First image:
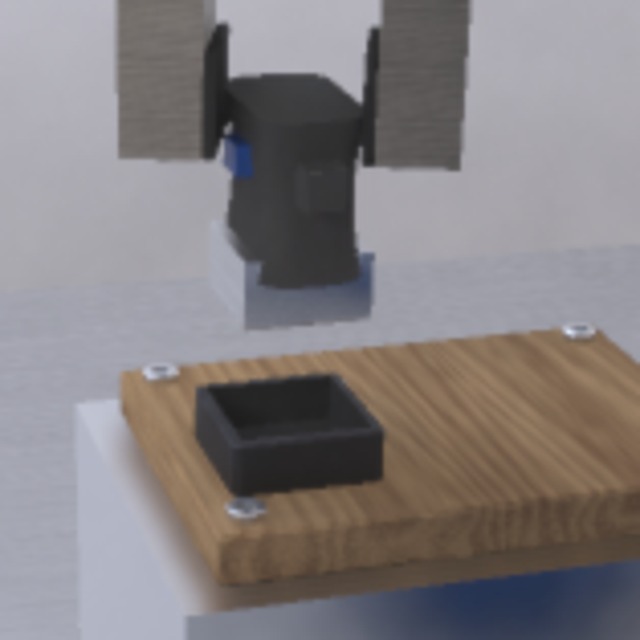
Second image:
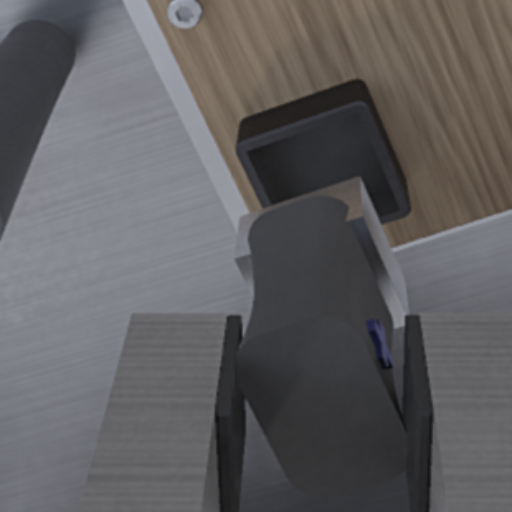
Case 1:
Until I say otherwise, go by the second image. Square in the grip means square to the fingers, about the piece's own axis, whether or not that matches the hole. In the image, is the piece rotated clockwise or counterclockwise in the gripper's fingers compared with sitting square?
counterclockwise

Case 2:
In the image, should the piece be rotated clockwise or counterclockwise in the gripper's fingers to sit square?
clockwise
